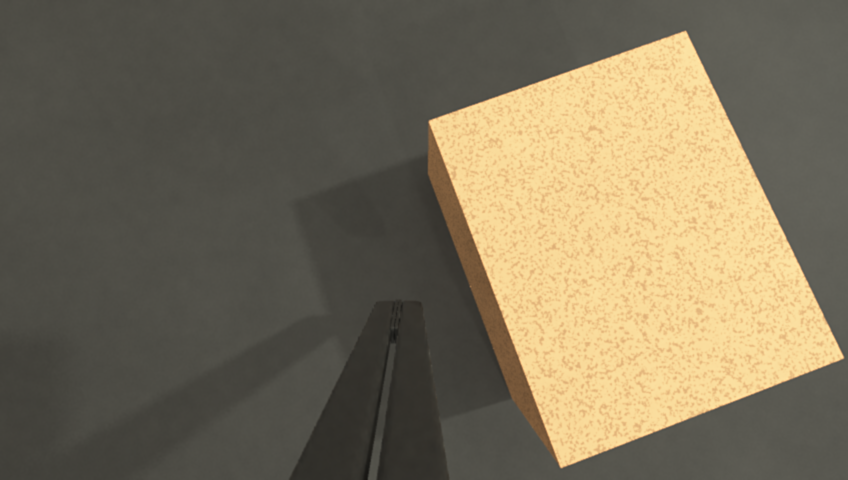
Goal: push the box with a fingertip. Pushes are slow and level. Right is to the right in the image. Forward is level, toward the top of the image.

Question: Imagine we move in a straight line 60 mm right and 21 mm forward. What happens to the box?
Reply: It slides along with almost no turn.

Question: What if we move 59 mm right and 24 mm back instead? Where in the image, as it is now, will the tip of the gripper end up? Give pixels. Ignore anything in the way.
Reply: [597, 388]

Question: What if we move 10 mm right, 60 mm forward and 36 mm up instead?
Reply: [432, 37]

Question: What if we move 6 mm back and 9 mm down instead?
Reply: [401, 321]

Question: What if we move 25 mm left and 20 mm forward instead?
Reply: [319, 240]

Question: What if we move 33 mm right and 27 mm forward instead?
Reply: [505, 218]
